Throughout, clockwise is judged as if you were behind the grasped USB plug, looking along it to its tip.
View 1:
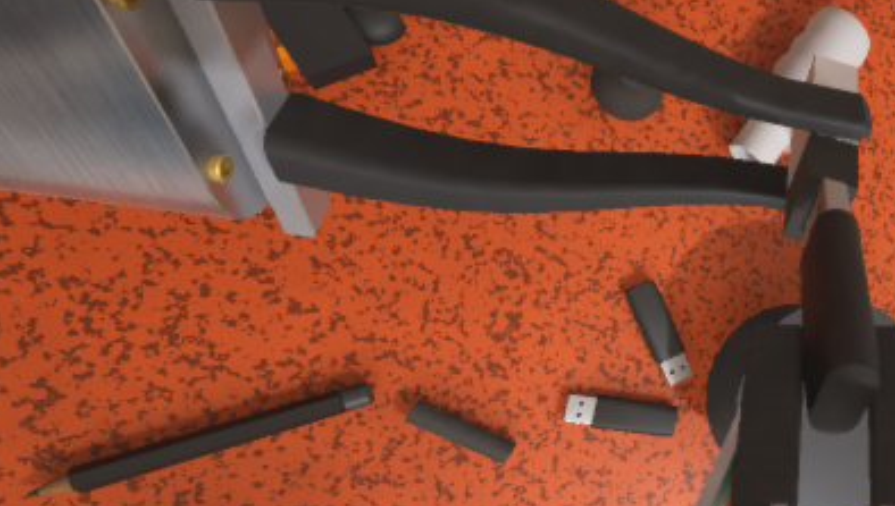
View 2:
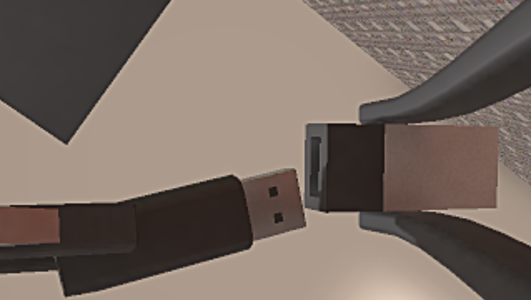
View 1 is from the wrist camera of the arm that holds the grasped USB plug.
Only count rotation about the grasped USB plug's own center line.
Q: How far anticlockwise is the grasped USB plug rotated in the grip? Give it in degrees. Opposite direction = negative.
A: -18.3

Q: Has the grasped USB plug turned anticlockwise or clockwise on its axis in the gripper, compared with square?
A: Clockwise
